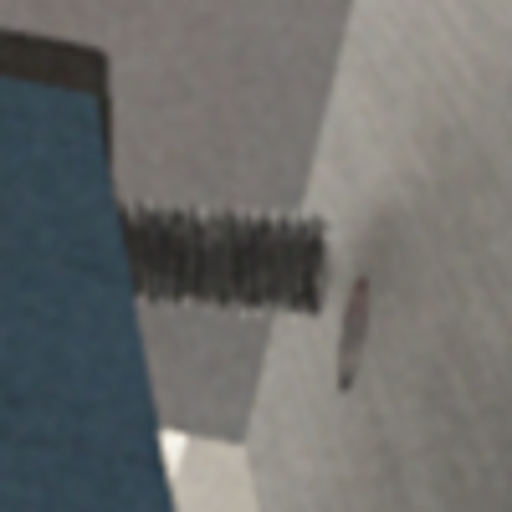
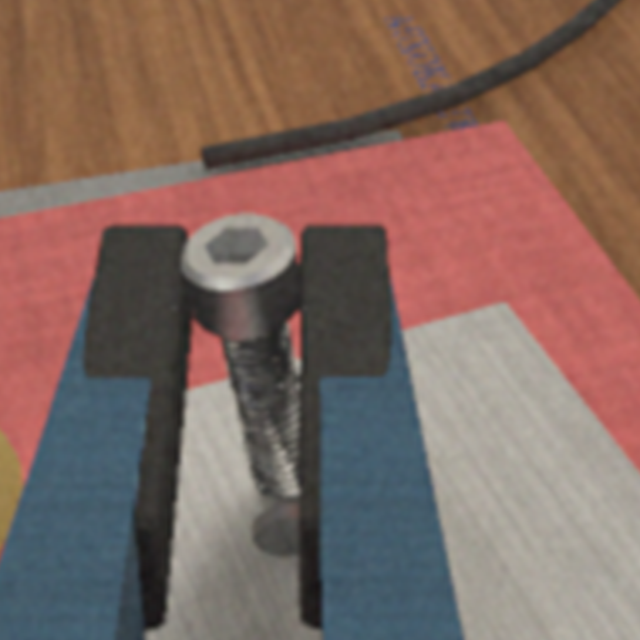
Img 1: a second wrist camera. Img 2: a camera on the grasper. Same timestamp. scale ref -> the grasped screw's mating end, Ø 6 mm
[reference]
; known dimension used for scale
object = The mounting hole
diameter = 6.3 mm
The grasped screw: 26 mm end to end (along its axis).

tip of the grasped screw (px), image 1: (321, 267)
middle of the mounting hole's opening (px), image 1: (352, 334)
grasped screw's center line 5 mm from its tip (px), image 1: (230, 259)
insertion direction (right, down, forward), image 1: [0.98, 0.20, 0.09]
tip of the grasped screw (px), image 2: (284, 475)
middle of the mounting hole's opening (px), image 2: (286, 529)
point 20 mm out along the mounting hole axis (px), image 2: (272, 348)
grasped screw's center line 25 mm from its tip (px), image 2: (238, 256)
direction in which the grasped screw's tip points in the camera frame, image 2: [0.13, 0.83, 0.55]
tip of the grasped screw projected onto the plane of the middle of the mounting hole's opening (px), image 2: (285, 487)
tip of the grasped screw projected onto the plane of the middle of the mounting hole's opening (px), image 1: (347, 272)
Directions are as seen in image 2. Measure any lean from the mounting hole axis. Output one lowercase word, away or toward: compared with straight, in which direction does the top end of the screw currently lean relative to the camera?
toward
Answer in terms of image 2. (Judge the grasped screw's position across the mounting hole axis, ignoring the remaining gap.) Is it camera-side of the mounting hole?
No.
